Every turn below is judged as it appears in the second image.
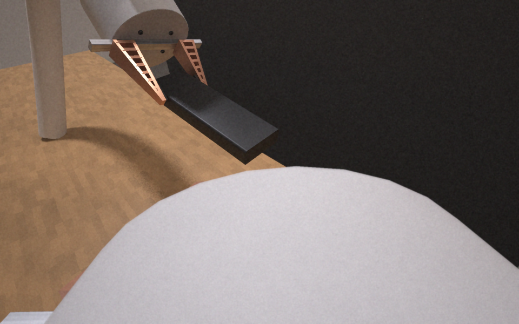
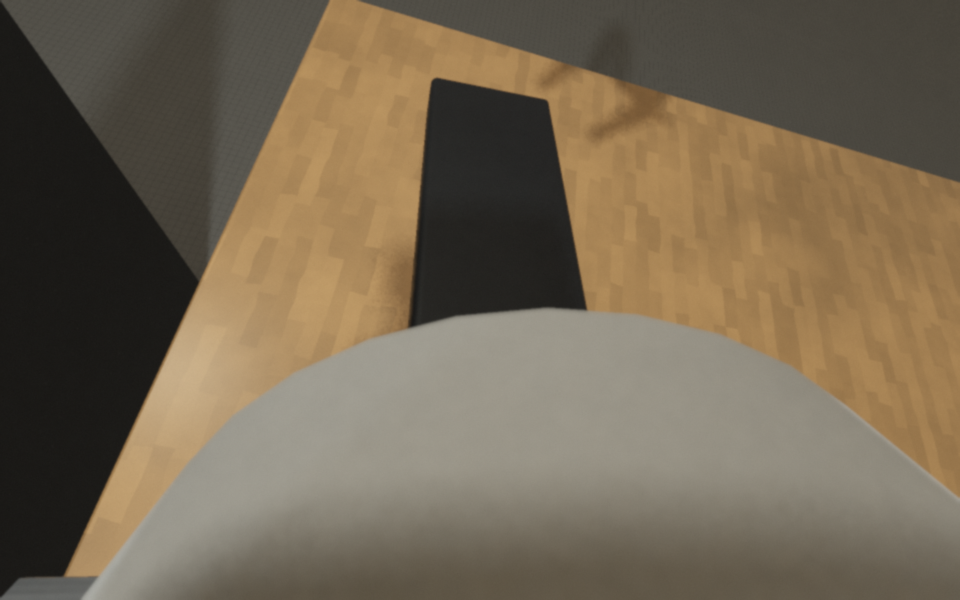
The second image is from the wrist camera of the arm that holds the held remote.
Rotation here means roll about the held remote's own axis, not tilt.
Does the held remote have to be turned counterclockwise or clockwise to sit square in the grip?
Counterclockwise
